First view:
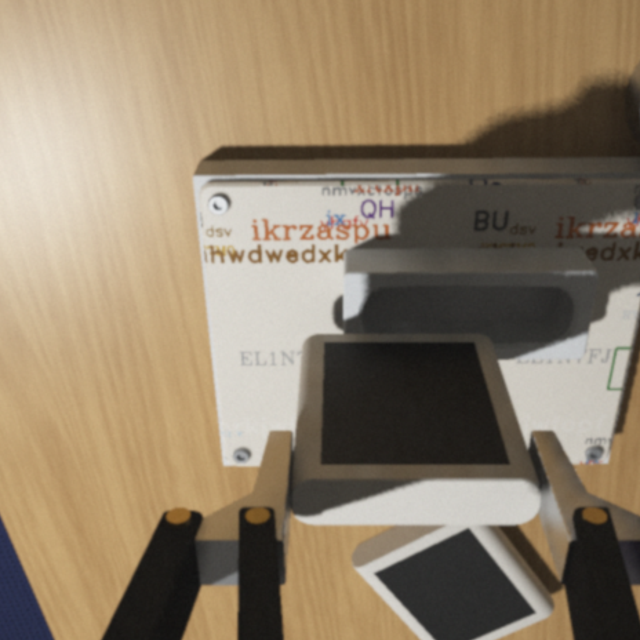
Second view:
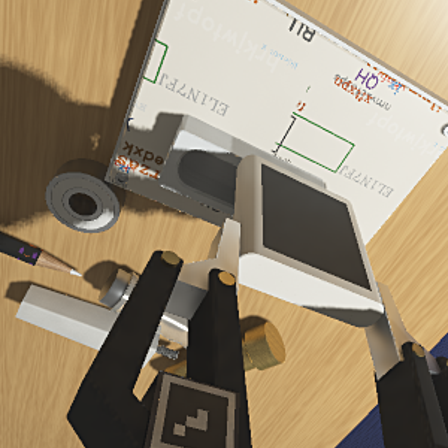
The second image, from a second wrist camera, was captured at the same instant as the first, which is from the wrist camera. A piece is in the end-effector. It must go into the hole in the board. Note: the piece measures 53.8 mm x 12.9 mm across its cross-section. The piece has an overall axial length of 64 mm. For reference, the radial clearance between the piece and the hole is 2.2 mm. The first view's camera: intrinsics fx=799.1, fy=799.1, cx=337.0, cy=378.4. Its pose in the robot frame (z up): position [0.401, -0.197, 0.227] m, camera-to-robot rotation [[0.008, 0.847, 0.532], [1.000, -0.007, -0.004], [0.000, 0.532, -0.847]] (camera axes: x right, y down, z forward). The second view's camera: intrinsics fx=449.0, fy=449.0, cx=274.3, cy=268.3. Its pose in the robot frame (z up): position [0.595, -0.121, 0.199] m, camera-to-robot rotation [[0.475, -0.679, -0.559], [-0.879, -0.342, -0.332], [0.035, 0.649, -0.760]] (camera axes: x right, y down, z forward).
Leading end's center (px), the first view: [397, 353]
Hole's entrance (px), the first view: [467, 317]
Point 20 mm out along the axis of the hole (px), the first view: [478, 354]
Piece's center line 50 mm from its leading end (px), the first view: [410, 463]
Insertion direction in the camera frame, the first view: [0.00, -0.53, 0.85]
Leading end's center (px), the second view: [296, 190]
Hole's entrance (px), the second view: [244, 192]
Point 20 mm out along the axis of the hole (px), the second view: [243, 218]
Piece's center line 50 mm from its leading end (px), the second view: [307, 266]
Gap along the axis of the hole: 0 mm
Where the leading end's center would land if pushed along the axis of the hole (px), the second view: [296, 190]
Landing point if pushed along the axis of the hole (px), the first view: [397, 352]
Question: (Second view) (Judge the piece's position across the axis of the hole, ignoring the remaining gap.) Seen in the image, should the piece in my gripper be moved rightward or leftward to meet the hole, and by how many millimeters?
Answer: Leftward, 22 mm
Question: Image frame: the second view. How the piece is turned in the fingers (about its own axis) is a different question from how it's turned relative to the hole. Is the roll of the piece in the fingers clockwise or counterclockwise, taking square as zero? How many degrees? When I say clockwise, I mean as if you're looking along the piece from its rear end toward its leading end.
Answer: 0 deg
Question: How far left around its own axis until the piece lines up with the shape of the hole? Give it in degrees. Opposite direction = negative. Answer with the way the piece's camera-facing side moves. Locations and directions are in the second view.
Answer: 0
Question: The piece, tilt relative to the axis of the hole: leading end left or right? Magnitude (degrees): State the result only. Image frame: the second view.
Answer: 0 deg
